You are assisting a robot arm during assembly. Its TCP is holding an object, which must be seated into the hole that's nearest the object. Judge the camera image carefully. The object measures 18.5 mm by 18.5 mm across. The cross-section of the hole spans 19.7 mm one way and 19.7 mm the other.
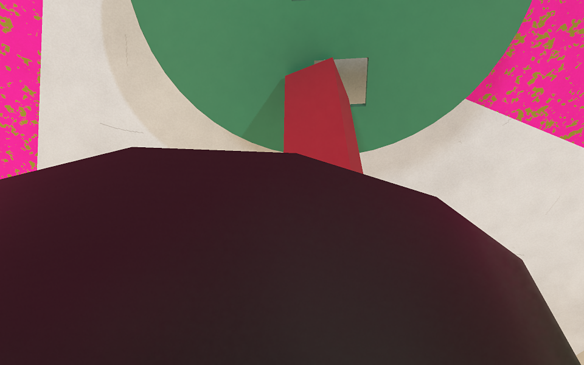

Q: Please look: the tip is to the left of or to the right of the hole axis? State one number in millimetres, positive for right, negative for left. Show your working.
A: Tip at [317, 87], hole at [341, 84]
Gap along the axis ≈ 1.6 mm
Pushed straight in, it lands at [317, 85]
Its miss has a component of 23.6 px left
Scale that way ≈ 2.67 px/mm
Offset = 23.6 / 2.67 = 8.8 mm
=> -8.8

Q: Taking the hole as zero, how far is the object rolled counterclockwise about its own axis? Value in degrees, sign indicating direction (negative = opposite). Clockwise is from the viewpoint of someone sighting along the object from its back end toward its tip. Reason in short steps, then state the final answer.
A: Across its tip, its midline runs from [294, 96] to [340, 78]
Matched to the hole, that would run from [292, 88] to [342, 86]
So it's rolled about 20° counterclockwise
=> 20

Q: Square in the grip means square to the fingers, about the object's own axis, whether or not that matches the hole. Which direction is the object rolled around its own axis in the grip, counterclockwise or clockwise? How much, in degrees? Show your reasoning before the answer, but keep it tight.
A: Across its tip, its midline runs from [294, 96] to [340, 78]
Square in the fingers, that would run from [295, 96] to [340, 78]
So it's rolled about 1° clockwise
=> Clockwise, 1°

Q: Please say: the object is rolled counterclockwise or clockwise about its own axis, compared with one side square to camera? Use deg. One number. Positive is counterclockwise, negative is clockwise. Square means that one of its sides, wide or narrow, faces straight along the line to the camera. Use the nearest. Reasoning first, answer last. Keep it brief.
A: Across its tip, its midline runs from [294, 96] to [340, 78]
Square to the camera, that would run from [293, 90] to [342, 84]
So it's rolled about 16° counterclockwise
=> 16

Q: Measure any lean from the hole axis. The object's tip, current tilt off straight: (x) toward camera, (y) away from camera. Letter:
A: x

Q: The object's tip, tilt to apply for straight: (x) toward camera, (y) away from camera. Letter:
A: y
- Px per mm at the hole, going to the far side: 2.4
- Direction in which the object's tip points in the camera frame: [0.00, -0.68, 0.74]
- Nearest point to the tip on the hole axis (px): [341, 86]
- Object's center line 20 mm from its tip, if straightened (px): [320, 113]
